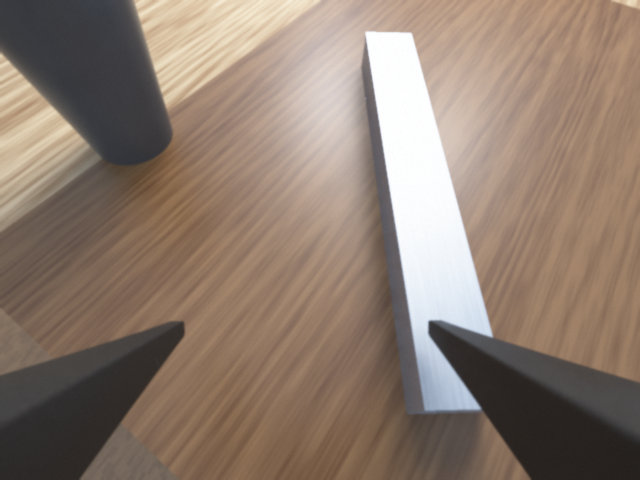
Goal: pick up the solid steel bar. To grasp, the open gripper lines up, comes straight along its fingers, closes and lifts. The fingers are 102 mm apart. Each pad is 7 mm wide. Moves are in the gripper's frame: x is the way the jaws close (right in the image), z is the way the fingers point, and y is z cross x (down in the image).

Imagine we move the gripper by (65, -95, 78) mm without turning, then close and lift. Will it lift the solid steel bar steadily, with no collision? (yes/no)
no
